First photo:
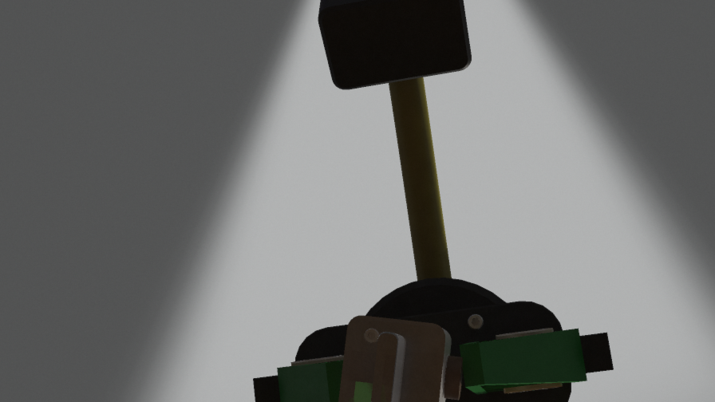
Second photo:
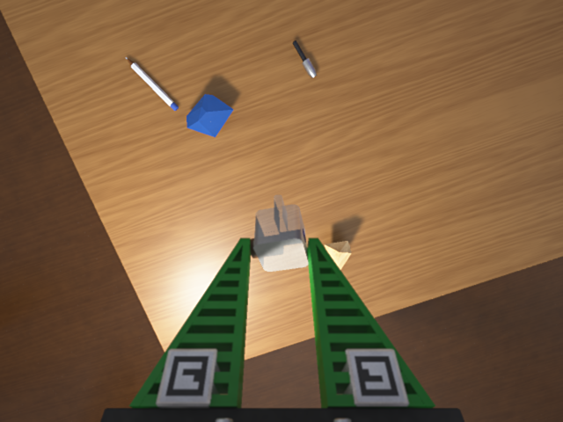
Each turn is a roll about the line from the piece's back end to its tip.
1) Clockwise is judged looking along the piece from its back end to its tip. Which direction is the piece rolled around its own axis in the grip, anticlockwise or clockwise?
Anticlockwise
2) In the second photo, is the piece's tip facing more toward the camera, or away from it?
Away
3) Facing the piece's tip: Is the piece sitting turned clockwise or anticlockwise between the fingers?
Clockwise
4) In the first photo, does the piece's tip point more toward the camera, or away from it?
Toward
